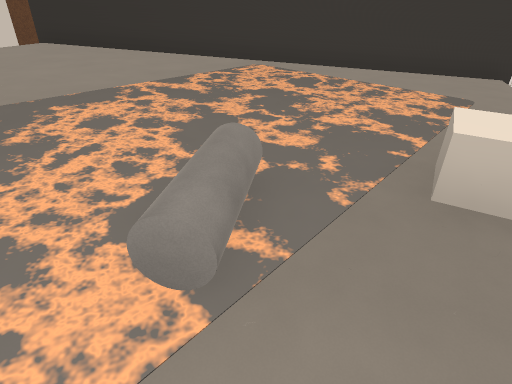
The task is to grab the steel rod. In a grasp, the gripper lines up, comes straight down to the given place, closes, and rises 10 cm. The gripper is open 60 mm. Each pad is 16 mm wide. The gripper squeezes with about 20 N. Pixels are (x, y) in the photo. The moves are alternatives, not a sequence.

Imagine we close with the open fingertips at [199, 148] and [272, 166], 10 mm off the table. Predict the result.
A finger catches its edge, and pushes it aside.

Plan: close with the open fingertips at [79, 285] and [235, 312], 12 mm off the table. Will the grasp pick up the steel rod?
No
